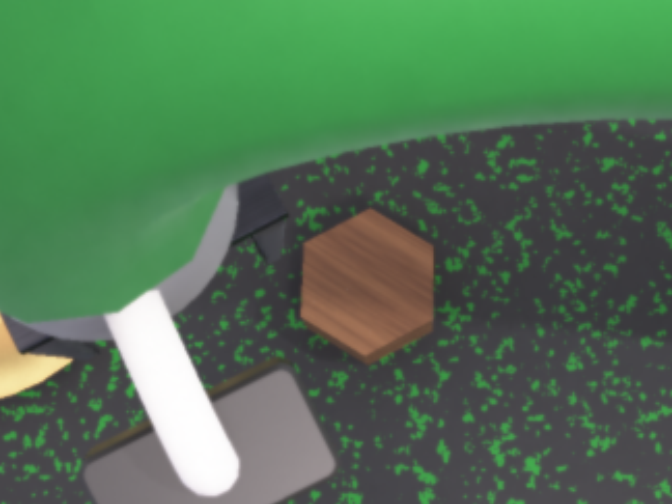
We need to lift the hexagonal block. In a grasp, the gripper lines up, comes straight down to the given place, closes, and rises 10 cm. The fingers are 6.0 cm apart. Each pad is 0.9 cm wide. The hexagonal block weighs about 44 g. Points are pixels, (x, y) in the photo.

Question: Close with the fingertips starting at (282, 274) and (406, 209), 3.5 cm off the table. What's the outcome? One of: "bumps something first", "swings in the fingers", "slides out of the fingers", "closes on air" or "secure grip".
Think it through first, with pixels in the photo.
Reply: Way in: clear.
Between the pads: nothing. They close 0.8 cm short of it.
Answer: closes on air
